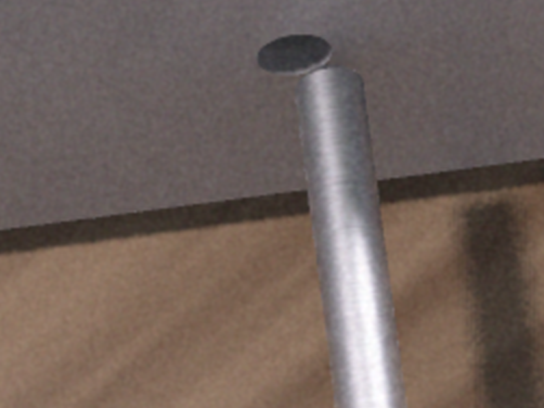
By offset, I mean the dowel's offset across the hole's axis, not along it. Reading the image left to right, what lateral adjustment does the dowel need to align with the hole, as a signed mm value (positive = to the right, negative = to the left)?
-2.2 mm
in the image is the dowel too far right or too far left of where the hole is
too far right
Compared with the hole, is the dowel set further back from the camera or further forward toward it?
Further back
